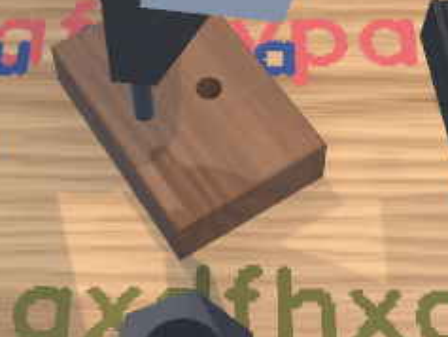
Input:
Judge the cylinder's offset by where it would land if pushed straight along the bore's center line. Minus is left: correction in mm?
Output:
14.5 mm
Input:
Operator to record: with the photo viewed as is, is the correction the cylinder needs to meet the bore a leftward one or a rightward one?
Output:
Rightward
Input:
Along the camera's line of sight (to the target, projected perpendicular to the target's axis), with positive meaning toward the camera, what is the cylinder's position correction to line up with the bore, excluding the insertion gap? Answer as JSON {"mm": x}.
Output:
{"mm": -11.2}
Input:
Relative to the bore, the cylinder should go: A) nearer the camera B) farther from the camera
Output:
B
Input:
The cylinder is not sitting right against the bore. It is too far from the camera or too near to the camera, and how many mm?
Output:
Too near to the camera, by 11.2 mm.
